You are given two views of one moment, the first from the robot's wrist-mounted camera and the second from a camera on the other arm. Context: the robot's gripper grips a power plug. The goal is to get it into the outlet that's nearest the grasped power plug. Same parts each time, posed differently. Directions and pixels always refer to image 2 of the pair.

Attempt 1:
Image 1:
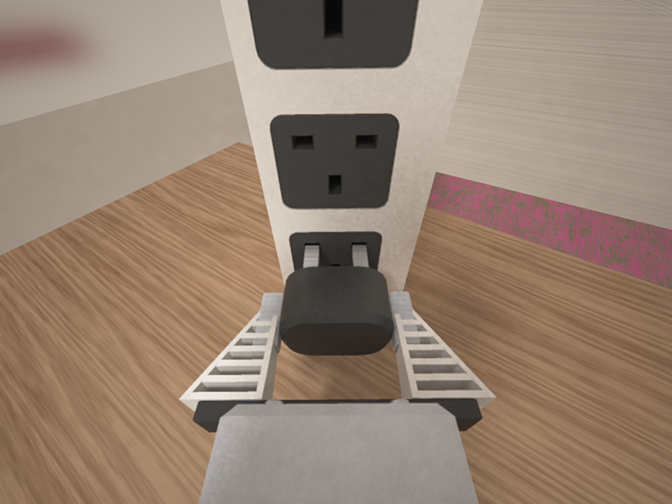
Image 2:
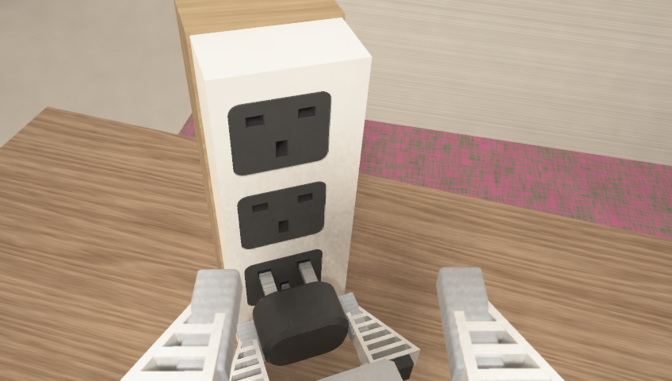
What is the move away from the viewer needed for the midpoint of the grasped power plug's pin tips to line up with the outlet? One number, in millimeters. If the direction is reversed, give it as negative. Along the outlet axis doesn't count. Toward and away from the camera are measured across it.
0
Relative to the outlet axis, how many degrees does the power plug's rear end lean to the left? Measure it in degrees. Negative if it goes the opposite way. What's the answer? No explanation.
0
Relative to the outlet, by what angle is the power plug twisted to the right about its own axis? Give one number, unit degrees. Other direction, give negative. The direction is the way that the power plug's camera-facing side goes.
0
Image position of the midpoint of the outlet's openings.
[284, 278]
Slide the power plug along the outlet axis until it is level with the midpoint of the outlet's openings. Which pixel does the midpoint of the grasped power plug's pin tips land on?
[284, 278]

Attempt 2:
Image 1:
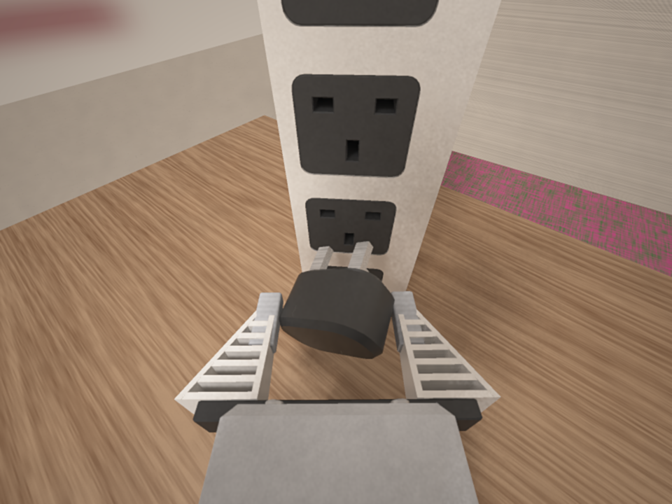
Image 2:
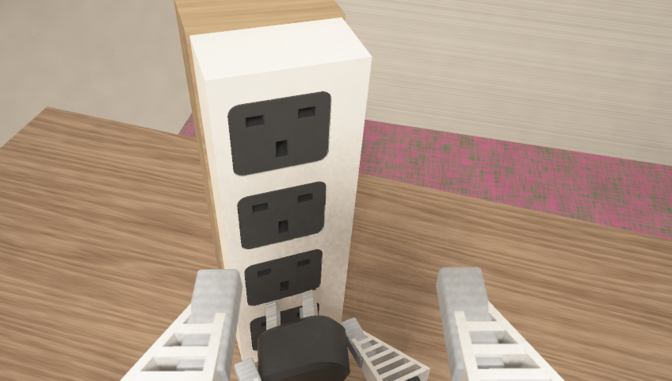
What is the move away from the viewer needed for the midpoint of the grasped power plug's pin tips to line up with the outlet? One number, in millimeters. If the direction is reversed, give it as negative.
-5
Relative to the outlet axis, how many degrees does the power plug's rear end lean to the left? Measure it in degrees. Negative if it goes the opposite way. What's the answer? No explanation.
+15
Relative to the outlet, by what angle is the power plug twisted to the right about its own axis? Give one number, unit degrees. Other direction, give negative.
-32
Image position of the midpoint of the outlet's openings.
[284, 278]
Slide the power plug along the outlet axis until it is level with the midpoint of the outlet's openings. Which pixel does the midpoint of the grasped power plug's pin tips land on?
[291, 281]

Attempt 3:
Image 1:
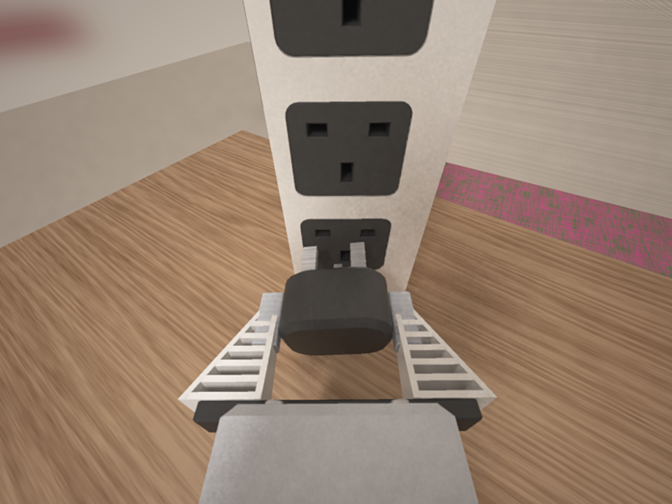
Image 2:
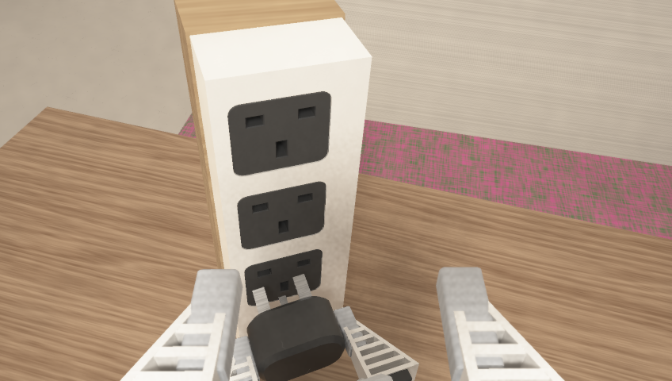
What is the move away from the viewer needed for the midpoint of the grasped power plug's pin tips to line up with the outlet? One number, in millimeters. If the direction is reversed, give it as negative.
+1
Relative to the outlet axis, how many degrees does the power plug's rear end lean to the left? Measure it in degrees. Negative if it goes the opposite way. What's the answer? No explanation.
+1
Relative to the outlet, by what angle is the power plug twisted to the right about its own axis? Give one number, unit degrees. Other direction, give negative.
-8
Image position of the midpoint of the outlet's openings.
[284, 278]
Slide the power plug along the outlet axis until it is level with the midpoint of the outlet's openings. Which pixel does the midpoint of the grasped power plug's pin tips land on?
[277, 280]

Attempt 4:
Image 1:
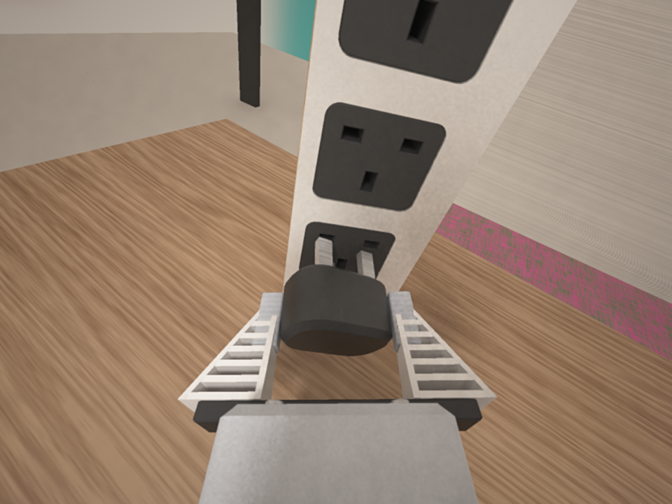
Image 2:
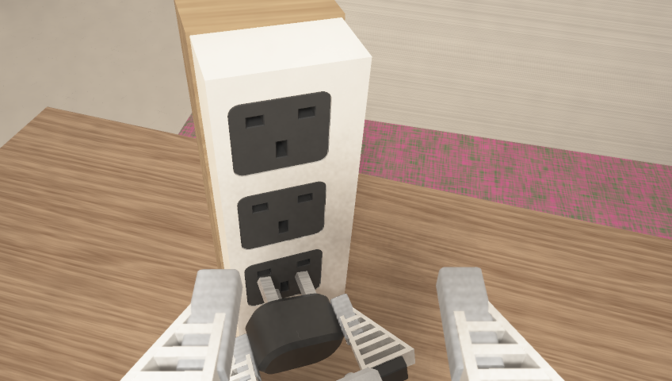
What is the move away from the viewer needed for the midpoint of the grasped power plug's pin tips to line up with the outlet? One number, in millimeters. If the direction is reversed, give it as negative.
+3
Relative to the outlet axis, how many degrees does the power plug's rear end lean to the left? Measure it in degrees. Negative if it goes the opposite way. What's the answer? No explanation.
-1
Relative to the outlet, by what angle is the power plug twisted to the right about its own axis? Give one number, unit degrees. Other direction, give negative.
+18
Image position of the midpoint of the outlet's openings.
[284, 278]
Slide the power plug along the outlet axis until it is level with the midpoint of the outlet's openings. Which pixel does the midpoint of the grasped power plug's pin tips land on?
[274, 279]

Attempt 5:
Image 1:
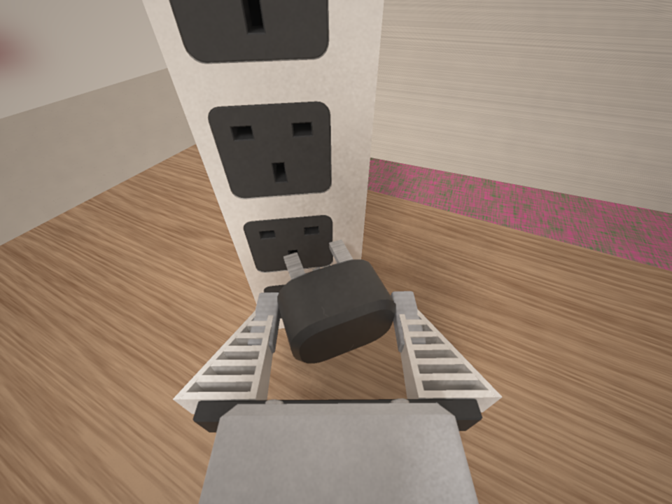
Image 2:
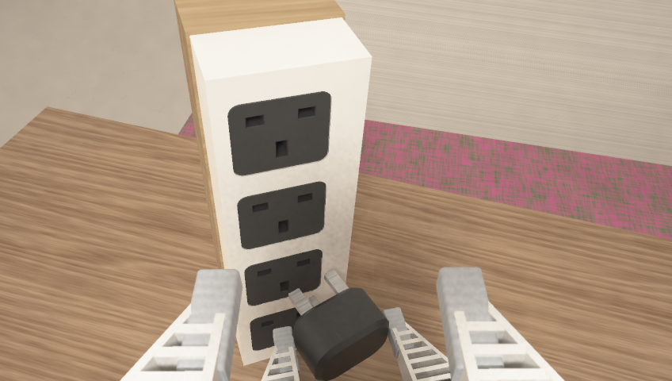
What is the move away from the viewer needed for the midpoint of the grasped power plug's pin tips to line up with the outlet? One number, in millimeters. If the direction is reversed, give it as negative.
-2
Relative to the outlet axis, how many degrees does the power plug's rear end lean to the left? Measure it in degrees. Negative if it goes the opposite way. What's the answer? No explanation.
-13
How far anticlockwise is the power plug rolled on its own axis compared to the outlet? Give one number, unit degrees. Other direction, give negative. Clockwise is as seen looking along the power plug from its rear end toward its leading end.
+2
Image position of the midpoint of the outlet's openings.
[284, 278]
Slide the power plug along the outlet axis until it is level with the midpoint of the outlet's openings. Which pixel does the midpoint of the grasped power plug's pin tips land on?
[303, 273]

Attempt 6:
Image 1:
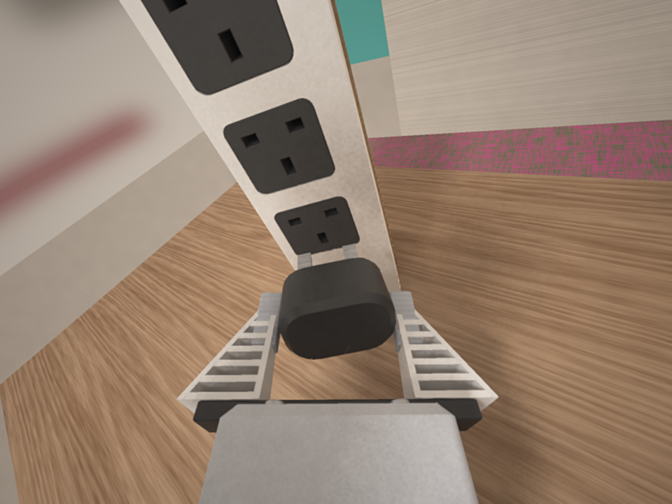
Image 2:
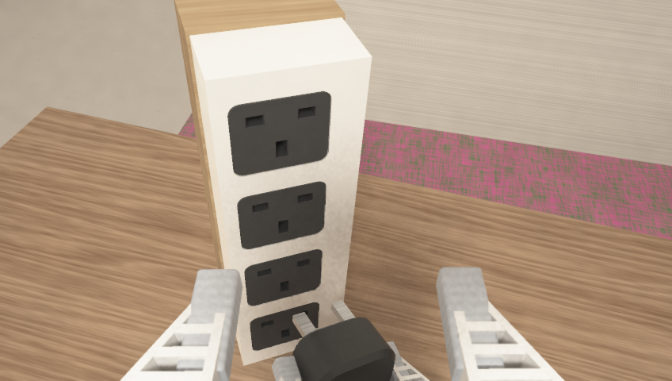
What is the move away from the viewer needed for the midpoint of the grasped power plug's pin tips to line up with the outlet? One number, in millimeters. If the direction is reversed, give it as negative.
-2
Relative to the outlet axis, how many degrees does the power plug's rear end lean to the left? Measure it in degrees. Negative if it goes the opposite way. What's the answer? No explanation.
-11
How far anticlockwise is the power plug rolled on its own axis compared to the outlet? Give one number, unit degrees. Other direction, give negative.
-9
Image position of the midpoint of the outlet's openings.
[284, 278]
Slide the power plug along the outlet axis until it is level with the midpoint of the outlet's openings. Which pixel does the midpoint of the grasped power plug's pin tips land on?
[297, 275]
